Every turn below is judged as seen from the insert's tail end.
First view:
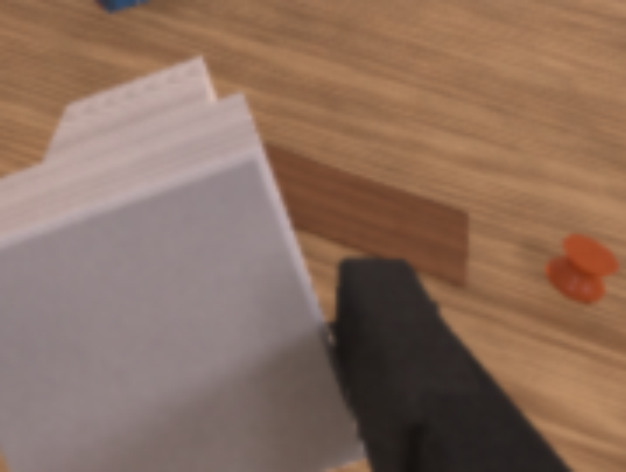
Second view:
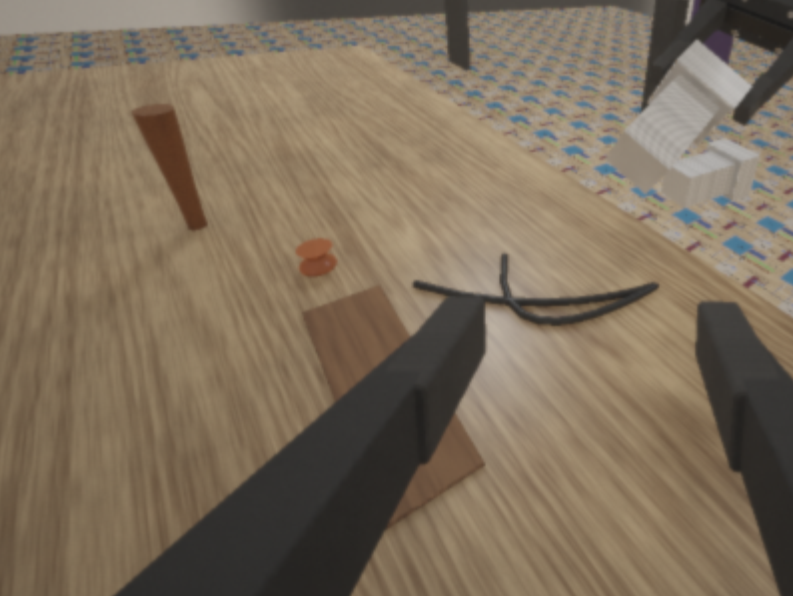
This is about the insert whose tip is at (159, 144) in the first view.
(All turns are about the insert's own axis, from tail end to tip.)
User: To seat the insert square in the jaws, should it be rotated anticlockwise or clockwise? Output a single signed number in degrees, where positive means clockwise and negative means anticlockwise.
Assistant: 21
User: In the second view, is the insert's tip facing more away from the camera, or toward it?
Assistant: toward
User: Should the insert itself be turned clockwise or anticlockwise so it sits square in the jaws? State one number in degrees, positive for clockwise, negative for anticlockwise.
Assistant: 21
